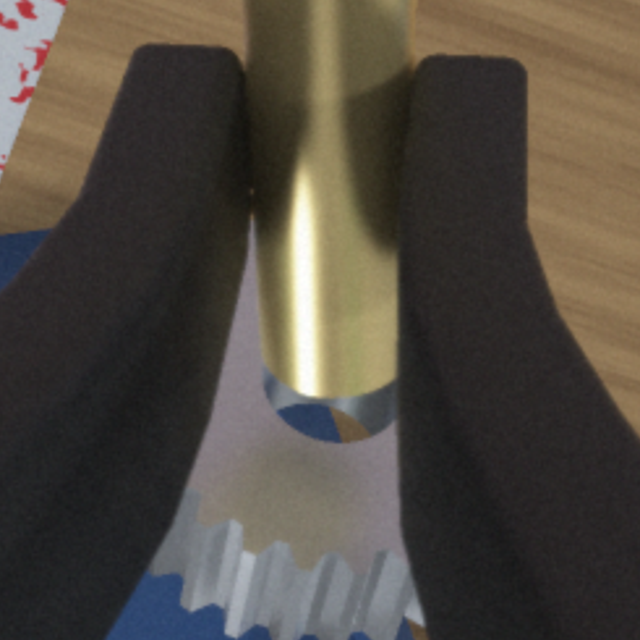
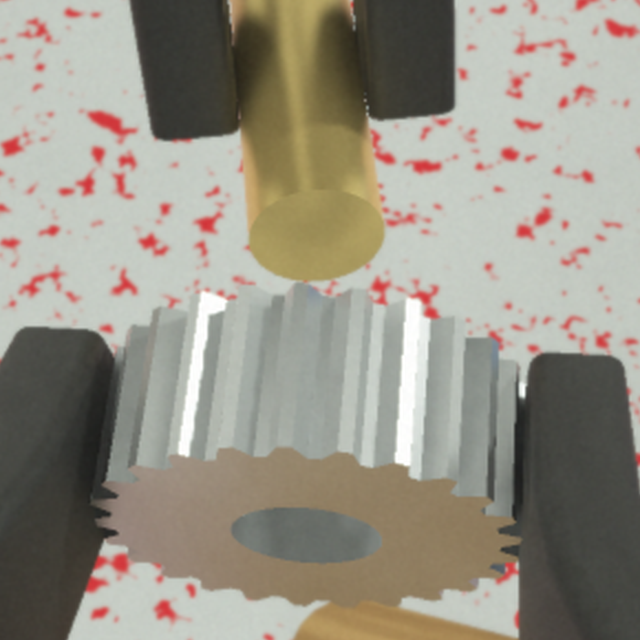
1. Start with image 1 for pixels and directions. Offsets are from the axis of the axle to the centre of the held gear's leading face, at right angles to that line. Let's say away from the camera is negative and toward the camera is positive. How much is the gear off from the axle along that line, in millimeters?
-6.2 mm
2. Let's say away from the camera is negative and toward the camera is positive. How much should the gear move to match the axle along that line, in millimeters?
+6.2 mm
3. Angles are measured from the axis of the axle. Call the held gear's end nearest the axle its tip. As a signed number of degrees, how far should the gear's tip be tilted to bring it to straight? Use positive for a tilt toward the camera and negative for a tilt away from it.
-12°
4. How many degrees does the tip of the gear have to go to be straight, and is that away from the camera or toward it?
12°, away from the camera
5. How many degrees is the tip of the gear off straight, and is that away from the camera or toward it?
12°, toward the camera
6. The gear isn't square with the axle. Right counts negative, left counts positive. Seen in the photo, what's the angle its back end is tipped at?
9°
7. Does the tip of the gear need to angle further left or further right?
Further left
